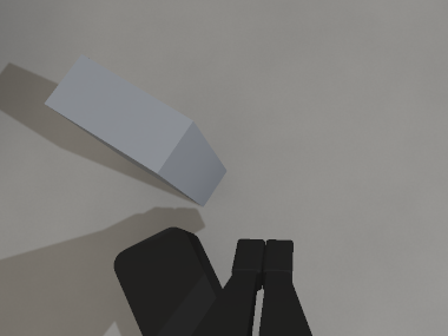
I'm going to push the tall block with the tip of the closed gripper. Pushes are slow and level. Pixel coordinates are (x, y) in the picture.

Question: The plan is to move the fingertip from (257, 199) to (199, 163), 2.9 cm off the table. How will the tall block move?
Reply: It slides along with almost no turn.
